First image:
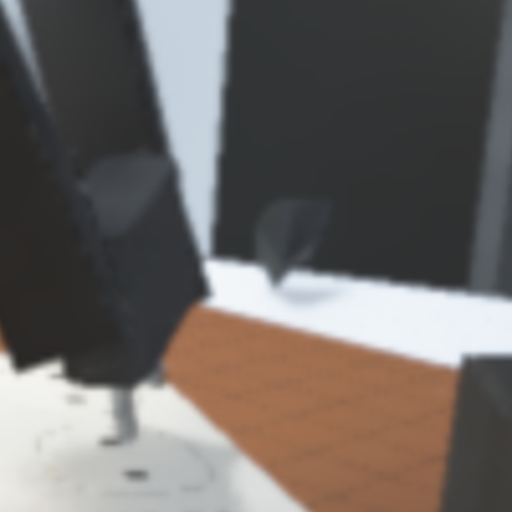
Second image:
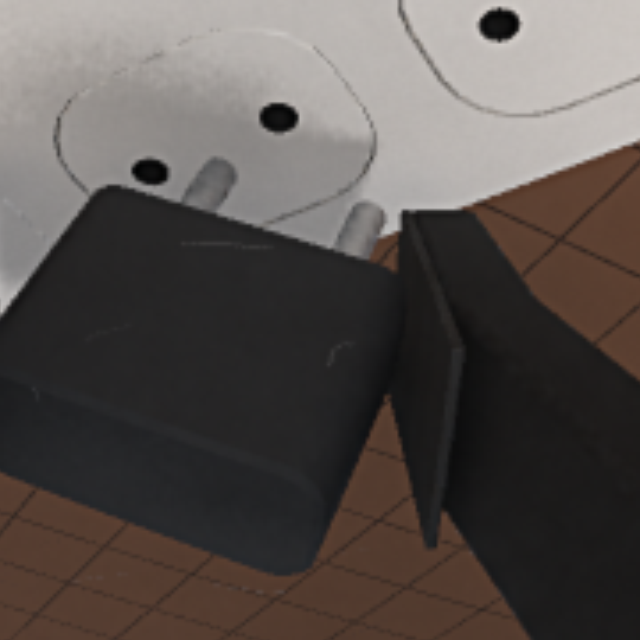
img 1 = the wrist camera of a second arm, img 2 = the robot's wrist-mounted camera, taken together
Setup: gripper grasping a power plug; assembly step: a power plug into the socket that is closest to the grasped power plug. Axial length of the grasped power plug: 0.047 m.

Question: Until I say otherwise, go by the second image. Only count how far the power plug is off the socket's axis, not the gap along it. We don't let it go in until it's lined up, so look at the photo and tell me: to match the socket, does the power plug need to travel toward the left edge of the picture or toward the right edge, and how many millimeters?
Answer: Toward the left edge, 10 mm
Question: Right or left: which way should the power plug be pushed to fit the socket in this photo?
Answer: It should be pushed to the left.
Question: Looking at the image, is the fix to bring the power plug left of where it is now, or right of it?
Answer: The fix is to bring it left.
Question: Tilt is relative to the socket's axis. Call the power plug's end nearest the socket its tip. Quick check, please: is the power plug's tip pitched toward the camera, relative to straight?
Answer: No
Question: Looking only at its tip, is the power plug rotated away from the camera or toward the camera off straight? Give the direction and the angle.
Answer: Away from the camera, 5.4°
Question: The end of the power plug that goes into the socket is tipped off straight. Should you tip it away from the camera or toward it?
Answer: toward
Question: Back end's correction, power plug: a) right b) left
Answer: a
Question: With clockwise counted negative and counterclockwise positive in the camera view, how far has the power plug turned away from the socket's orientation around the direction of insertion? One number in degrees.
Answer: -34.5°
